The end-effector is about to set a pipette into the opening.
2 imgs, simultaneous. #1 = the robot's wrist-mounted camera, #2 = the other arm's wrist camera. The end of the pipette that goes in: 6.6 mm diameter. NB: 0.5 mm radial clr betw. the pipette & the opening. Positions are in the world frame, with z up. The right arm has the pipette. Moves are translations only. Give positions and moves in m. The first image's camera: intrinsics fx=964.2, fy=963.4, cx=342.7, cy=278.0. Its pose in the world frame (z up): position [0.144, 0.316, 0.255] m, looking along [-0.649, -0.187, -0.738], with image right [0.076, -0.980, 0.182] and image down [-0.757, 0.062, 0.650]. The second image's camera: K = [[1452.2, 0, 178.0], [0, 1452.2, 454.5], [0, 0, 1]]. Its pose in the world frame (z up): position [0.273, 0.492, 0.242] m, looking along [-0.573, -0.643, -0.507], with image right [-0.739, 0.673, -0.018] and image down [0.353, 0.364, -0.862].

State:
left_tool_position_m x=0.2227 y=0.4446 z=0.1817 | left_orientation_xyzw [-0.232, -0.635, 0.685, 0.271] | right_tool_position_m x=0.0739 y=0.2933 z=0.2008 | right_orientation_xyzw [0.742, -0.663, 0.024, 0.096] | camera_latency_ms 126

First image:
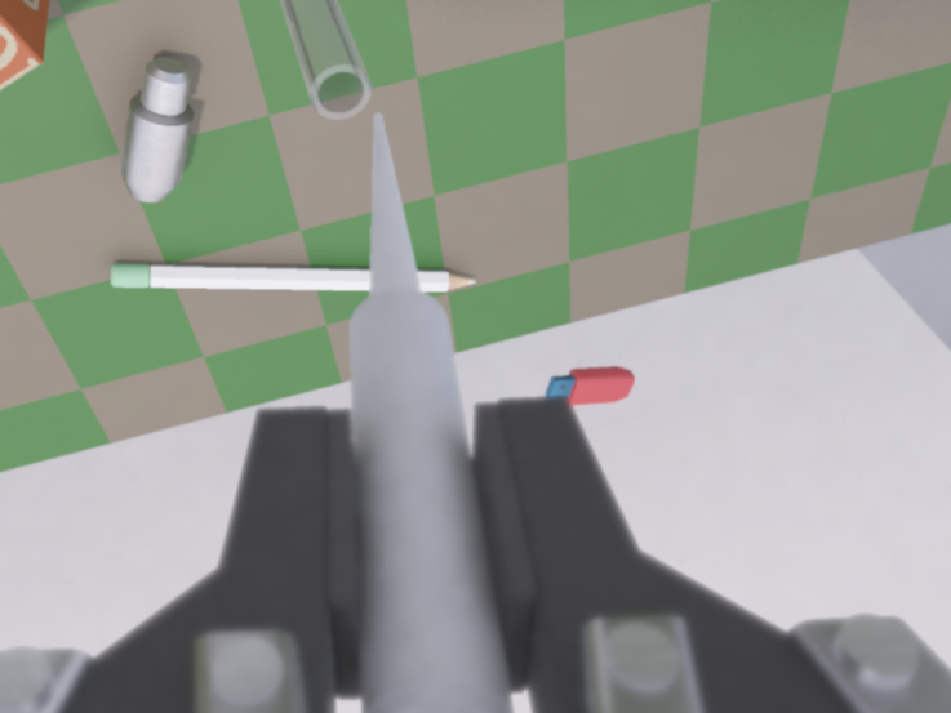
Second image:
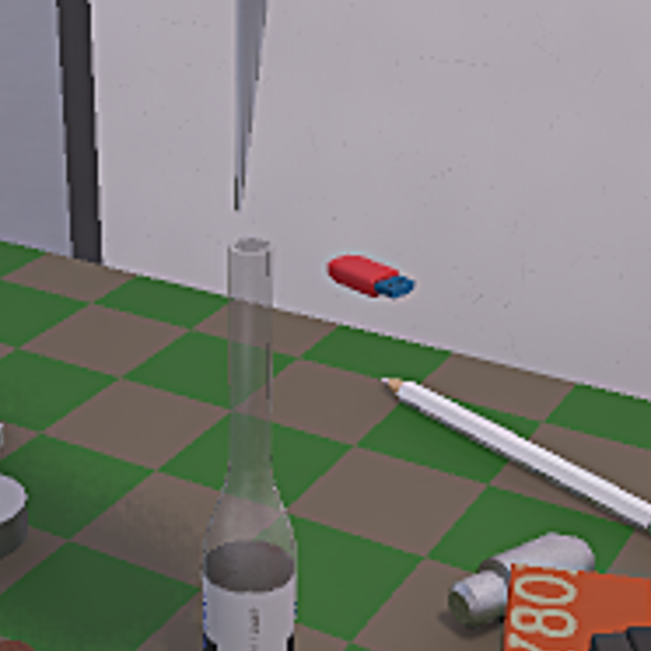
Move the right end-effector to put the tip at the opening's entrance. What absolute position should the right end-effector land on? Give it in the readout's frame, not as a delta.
x=0.0745 y=0.2981 z=0.1943
